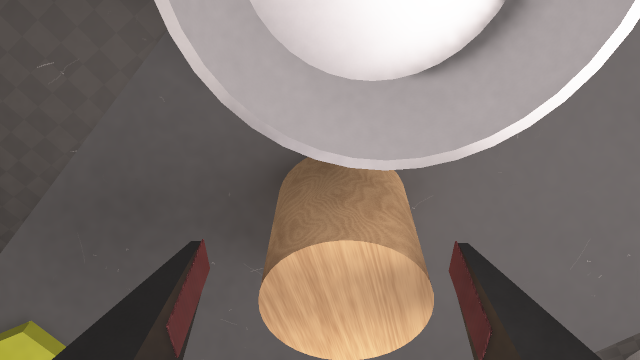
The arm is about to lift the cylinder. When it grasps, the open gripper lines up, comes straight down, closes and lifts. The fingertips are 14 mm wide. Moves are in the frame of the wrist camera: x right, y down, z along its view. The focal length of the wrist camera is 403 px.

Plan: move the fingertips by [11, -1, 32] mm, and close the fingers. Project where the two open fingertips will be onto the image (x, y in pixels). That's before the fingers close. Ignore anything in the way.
[252, 238] and [452, 239]

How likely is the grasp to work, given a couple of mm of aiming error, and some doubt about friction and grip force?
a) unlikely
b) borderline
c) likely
c
